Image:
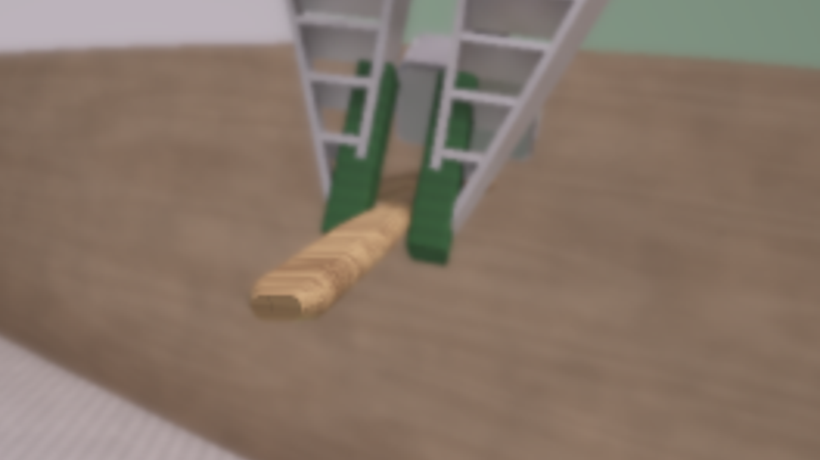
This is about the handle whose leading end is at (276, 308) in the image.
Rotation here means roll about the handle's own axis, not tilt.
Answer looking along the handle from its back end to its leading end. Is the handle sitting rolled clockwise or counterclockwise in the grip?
clockwise
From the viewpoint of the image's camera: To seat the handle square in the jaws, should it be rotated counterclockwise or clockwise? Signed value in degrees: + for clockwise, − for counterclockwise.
11
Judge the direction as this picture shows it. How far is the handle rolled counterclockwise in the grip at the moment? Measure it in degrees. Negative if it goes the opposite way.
11
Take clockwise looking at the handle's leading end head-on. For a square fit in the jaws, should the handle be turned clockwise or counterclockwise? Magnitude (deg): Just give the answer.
clockwise, 11 degrees
